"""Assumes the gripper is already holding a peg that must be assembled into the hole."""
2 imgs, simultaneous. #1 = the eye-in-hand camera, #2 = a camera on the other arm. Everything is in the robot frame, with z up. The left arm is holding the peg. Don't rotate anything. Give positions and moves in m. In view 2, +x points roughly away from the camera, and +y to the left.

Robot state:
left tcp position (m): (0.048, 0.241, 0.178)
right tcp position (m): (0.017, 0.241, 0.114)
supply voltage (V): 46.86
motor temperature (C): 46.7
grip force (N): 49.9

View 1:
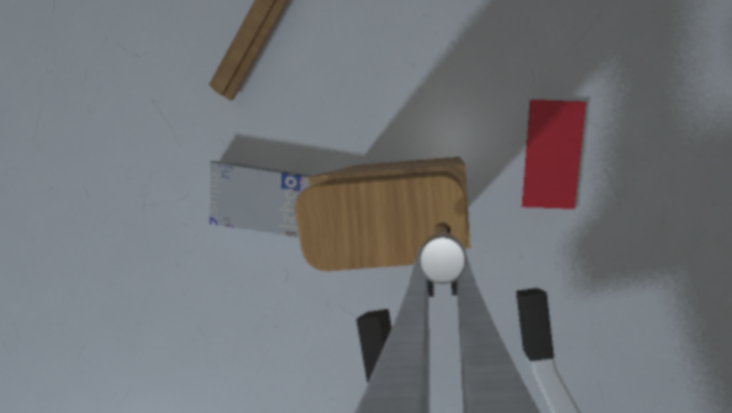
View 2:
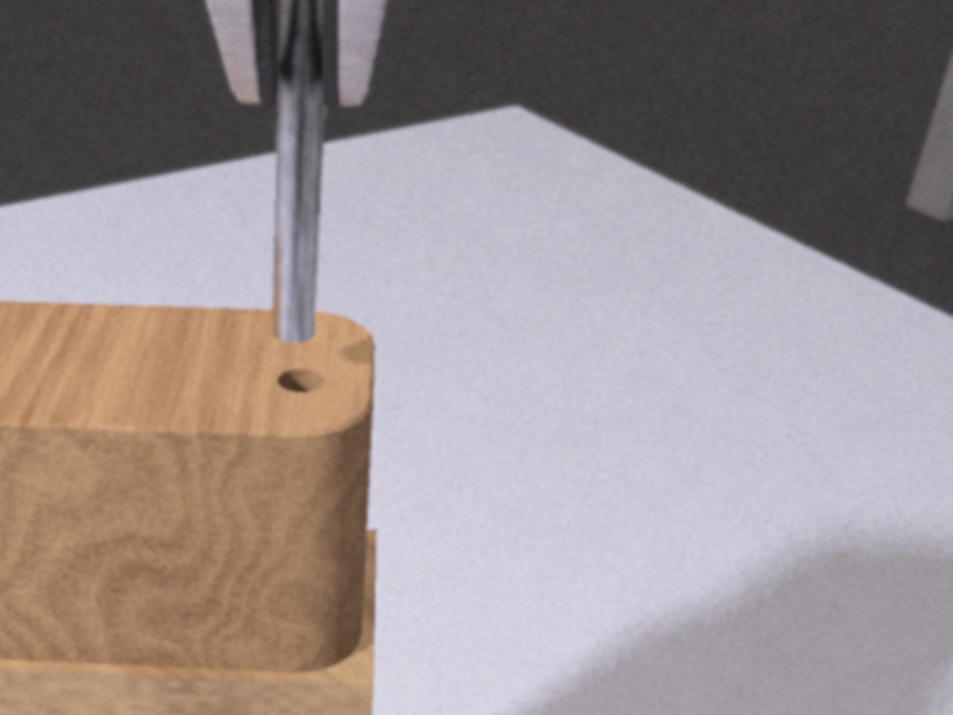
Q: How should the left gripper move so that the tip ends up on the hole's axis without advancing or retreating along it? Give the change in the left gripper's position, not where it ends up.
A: (0.000, -0.001, 0.000)

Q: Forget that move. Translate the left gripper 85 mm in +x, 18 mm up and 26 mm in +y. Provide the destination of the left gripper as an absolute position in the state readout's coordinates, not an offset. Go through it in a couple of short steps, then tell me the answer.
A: Now at (0.048, 0.241, 0.178)
Move by (0.085, 0.026, 0.018)
x: 0.048 + 0.085 = 0.133
y: 0.241 + 0.026 = 0.267
z: 0.178 + 0.018 = 0.196
So: (0.133, 0.267, 0.196)
